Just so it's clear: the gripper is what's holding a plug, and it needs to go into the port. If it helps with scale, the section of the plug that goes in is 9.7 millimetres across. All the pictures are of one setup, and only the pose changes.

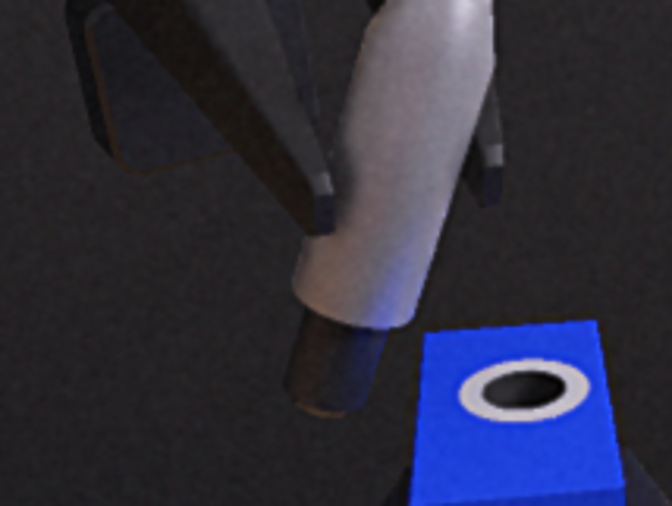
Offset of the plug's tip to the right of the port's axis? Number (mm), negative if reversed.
-23.8

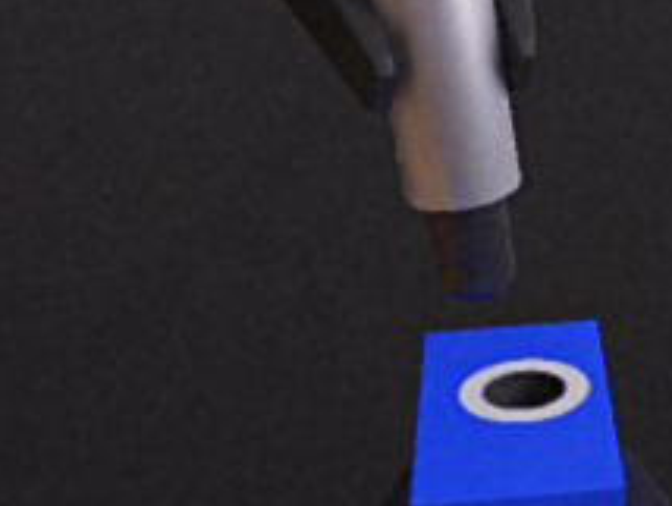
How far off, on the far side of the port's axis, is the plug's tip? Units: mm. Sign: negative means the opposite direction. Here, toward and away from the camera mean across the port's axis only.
13.4
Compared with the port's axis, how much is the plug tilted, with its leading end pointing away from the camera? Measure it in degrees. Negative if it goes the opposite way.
1.8
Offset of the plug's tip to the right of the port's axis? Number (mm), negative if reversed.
-4.6

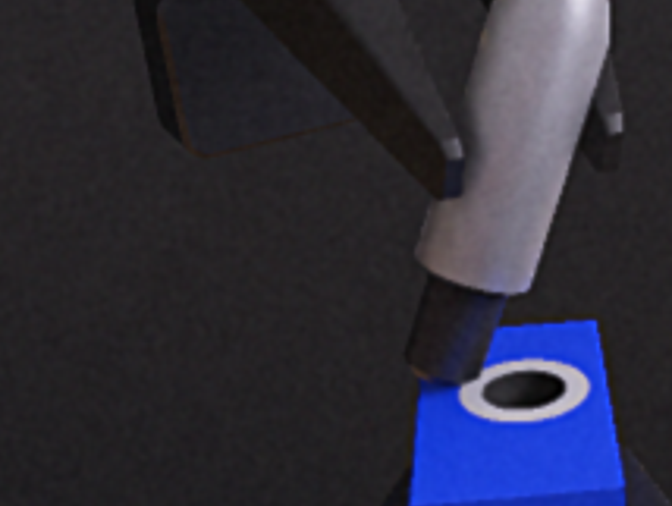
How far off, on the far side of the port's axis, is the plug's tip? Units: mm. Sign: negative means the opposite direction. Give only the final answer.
3.4
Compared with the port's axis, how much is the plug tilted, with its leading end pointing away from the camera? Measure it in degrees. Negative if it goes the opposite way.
-5.2
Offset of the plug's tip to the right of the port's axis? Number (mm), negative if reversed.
-10.0

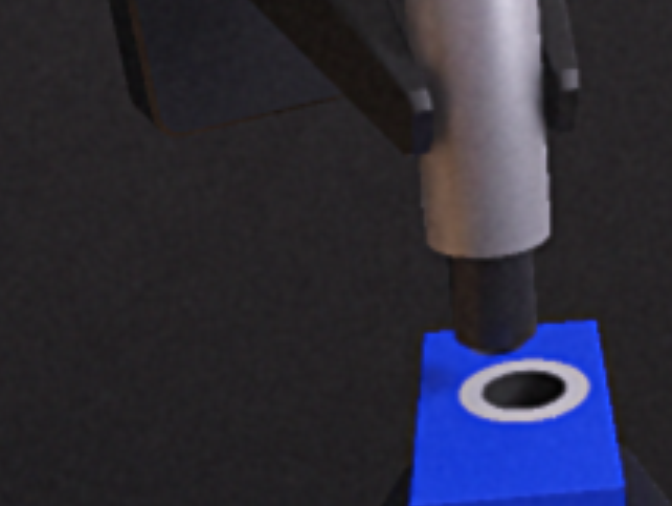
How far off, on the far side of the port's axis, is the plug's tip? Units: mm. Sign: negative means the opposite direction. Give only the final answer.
-1.0
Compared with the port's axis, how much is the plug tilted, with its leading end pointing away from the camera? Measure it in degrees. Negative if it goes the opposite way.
0.0
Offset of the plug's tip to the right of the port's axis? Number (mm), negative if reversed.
-2.9

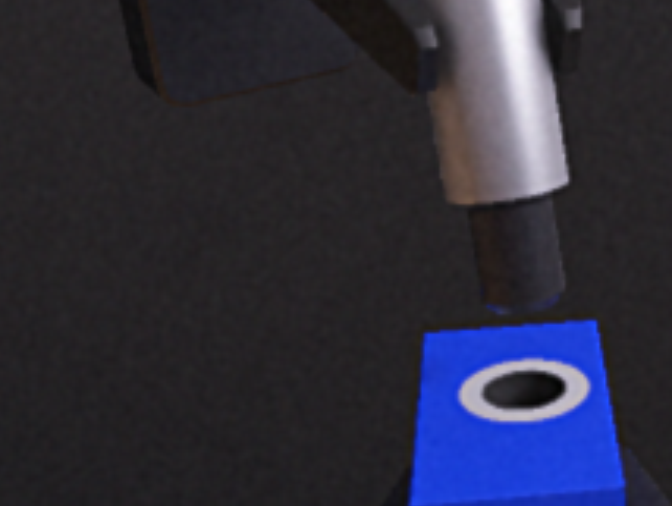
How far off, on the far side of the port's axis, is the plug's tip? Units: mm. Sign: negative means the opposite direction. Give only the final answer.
-2.1
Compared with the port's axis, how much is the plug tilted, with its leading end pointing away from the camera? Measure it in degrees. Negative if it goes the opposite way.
-10.3
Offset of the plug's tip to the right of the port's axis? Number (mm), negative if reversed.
0.8

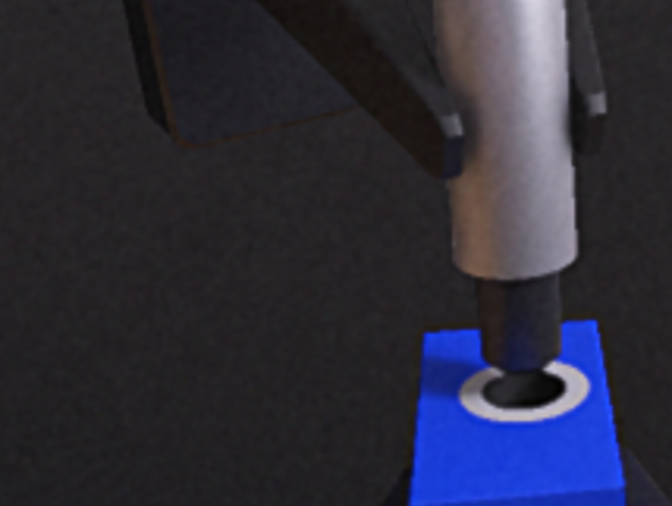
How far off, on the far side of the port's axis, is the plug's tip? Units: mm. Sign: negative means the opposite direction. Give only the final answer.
0.0
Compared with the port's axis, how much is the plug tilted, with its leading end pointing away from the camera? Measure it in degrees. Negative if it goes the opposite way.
0.0
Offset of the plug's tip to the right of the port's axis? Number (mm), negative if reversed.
0.0
